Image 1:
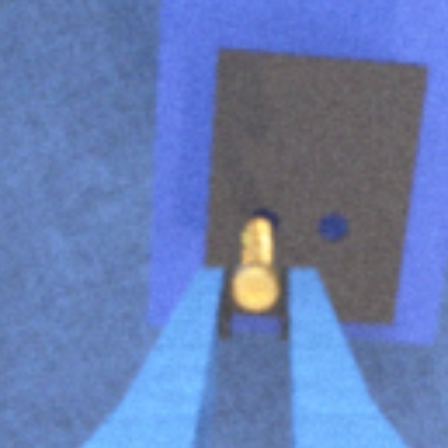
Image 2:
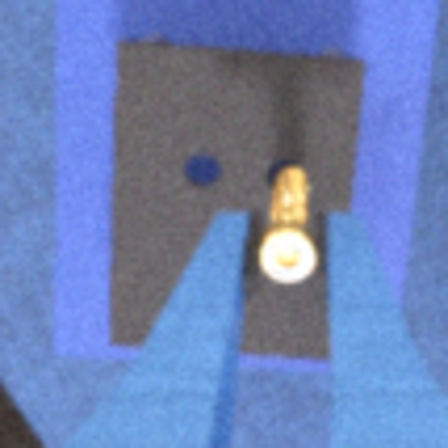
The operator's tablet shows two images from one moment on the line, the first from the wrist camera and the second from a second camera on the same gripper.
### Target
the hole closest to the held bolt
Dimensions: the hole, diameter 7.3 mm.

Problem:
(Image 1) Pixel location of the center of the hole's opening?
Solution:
(264, 223)
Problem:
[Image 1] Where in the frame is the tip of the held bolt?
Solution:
(258, 230)
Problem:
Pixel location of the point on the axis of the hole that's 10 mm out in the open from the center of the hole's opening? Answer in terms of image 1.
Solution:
(263, 241)
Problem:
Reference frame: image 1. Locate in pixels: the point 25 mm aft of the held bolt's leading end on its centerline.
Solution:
(256, 280)
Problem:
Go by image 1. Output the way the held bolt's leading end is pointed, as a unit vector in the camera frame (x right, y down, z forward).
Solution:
[-0.02, -0.33, 0.94]
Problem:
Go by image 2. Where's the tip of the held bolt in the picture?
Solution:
(291, 182)
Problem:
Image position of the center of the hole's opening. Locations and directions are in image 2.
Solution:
(285, 177)
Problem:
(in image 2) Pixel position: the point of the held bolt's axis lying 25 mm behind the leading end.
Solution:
(288, 244)
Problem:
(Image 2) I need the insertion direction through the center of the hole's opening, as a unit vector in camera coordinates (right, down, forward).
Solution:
[-0.02, -0.33, 0.94]
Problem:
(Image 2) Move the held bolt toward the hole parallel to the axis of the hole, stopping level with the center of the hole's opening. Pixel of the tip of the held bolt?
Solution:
(291, 175)
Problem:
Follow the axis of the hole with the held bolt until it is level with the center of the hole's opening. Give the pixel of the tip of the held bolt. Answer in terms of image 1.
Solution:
(259, 225)
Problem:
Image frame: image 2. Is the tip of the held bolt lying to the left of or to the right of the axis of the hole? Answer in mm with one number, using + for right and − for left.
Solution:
1
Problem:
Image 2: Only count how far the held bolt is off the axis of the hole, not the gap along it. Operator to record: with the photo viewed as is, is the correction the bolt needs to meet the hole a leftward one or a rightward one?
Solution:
Leftward
